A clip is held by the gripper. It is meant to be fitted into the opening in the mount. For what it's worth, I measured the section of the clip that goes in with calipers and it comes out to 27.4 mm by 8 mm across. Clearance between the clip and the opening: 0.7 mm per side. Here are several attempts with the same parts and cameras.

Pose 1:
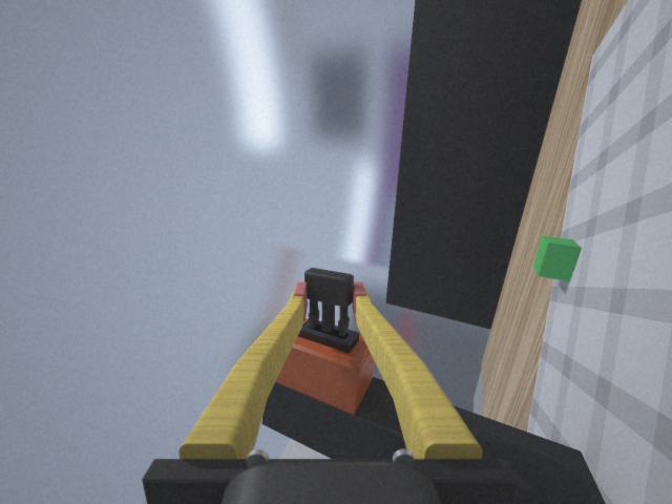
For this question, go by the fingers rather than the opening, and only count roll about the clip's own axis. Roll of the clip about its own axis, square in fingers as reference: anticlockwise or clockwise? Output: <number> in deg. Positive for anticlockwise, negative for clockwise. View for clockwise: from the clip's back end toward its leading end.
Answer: -28
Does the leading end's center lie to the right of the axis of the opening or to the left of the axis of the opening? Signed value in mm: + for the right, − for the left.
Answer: -0.2
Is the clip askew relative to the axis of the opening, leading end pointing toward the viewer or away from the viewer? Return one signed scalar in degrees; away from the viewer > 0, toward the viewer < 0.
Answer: +3
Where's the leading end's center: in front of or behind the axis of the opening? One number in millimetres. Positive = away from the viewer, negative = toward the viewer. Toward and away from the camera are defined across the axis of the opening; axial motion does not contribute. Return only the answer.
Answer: -11.1
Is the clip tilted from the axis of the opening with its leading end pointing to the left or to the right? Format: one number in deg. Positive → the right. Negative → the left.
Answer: +5

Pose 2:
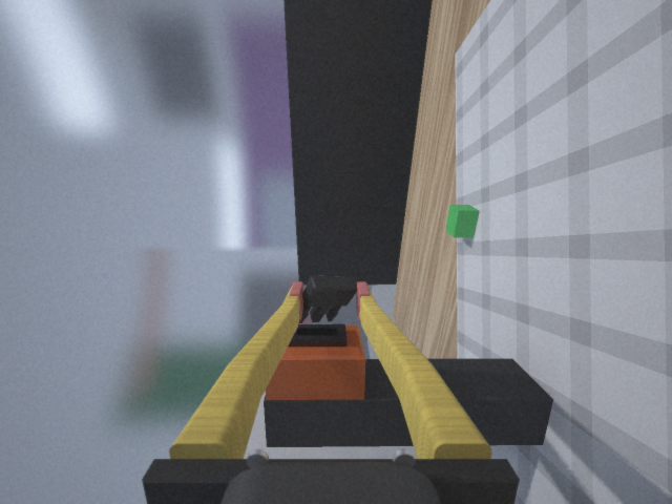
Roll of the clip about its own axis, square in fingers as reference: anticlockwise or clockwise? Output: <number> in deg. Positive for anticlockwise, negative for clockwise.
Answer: +17
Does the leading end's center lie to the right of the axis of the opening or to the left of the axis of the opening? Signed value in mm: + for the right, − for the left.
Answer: -2.4
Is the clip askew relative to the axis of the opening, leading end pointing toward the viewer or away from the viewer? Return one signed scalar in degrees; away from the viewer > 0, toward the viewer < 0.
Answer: +28
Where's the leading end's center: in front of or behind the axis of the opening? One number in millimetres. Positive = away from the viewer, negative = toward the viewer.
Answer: -0.8
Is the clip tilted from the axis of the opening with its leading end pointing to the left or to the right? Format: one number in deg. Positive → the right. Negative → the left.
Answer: -21

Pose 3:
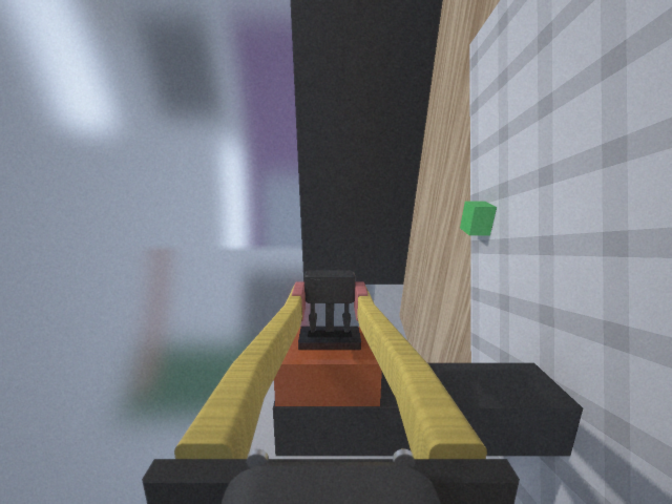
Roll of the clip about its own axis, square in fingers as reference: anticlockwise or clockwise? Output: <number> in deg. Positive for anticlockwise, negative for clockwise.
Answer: 0
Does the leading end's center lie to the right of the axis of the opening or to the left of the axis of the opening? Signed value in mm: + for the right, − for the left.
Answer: 0.0
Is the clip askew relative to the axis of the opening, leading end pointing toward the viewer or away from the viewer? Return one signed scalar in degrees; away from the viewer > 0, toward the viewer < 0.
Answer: 0
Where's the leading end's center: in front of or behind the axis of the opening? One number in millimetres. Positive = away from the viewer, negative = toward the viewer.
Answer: 0.0
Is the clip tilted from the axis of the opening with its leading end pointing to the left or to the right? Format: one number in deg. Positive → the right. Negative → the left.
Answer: 0

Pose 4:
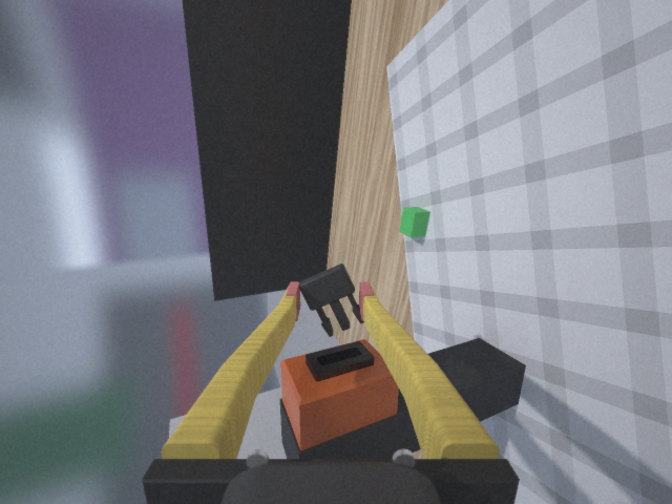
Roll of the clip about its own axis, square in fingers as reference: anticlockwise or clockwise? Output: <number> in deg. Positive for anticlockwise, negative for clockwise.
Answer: -4
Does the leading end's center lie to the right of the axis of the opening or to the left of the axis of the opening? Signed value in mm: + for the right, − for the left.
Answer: +4.2
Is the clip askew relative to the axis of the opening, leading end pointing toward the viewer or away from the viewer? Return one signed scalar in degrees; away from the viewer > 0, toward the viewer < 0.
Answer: -5
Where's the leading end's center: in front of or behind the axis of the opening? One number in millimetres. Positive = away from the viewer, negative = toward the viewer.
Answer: +7.1
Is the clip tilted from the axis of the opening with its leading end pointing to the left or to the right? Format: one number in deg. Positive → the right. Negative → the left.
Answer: +26

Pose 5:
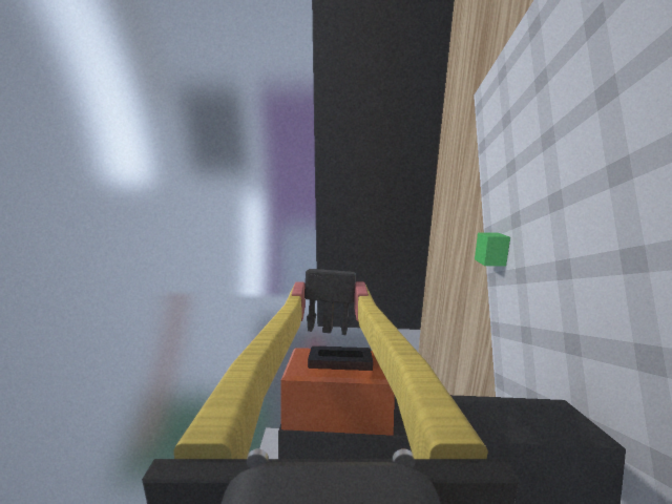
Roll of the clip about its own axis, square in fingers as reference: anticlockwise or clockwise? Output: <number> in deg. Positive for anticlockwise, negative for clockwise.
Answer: -8
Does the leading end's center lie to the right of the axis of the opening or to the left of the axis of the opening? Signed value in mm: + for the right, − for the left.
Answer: -8.6
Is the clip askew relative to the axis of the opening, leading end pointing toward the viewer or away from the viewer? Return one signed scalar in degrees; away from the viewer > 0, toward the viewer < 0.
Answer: 0
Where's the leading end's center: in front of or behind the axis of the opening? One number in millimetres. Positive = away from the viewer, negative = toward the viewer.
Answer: +1.2
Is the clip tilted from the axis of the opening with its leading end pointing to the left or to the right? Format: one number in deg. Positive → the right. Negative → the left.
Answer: -3

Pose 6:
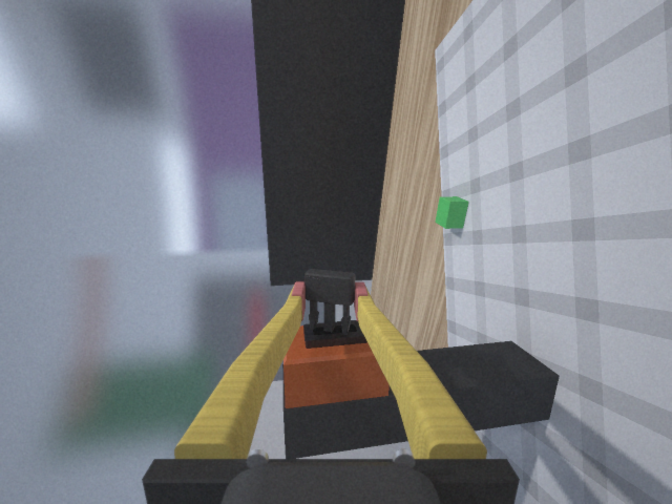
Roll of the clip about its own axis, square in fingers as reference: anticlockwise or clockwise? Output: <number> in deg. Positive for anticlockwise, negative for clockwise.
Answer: -17
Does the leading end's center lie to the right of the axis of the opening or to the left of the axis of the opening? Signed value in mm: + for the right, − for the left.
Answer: -3.3
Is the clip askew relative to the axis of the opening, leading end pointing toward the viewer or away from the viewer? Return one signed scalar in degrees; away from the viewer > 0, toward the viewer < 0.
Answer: 0
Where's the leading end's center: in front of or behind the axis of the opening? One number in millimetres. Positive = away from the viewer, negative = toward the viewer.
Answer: -0.5
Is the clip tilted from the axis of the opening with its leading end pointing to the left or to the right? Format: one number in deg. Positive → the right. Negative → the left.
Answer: 0

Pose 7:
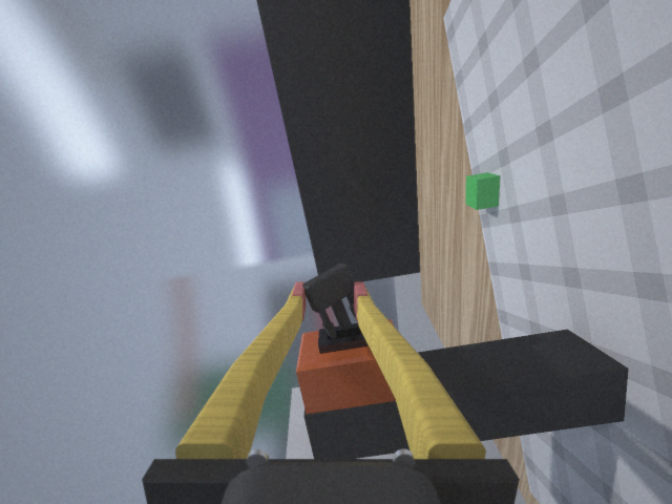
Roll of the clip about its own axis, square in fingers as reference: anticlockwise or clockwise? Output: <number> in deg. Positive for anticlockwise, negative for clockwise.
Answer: +29
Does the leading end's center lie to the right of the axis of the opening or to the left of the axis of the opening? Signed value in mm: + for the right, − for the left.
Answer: -1.0
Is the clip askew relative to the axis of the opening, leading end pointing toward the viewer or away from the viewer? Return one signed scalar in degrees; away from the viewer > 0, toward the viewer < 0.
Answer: -1
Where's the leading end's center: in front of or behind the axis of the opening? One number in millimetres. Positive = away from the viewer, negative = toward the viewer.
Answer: +2.8
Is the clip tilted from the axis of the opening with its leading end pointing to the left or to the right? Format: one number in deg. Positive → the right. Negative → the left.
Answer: +11

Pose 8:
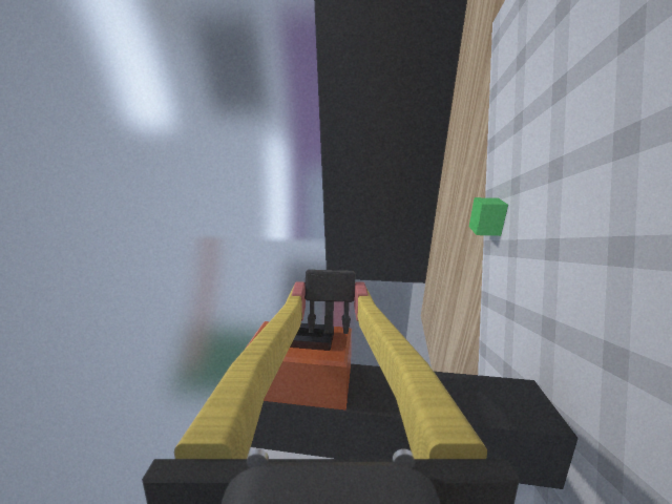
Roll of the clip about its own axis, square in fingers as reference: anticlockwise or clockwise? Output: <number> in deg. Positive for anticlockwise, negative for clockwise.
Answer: 0
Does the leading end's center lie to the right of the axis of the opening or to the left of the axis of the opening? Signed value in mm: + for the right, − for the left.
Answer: +17.2
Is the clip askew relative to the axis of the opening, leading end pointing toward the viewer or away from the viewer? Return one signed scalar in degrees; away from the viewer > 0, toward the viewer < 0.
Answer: -13
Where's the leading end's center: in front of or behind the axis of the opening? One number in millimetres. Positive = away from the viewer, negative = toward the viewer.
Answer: -3.5
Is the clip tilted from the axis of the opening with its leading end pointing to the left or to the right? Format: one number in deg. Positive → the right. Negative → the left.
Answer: -3
